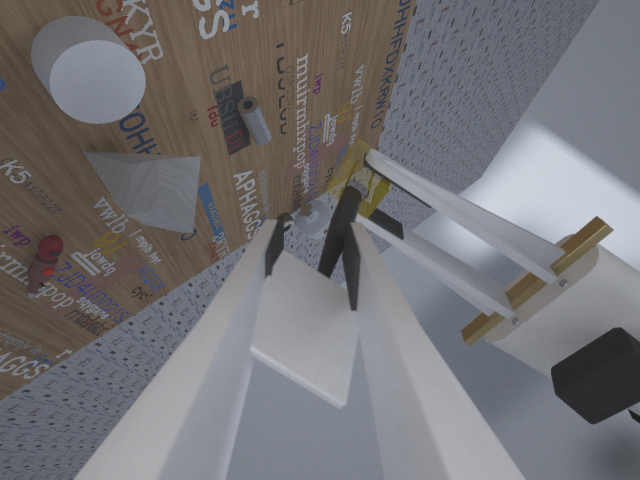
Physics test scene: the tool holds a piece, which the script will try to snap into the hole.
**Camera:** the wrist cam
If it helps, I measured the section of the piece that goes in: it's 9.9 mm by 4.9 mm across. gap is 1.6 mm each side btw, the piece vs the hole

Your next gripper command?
Shift the piece 1.2 mm right. Then slide it straight in.

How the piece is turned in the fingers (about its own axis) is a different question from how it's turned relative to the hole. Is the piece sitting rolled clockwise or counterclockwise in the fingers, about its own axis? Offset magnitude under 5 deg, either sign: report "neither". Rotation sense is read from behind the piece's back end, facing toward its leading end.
Clockwise
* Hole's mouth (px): (356, 190)
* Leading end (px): (354, 190)
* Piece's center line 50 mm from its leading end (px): (337, 235)
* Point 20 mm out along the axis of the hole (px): (351, 205)
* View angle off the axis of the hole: 21 deg
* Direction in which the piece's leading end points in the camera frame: [0.20, -0.46, 0.87]
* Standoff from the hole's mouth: 2.5 mm
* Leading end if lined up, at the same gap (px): (356, 191)
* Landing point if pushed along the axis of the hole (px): (354, 188)
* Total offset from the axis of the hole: 1.3 mm
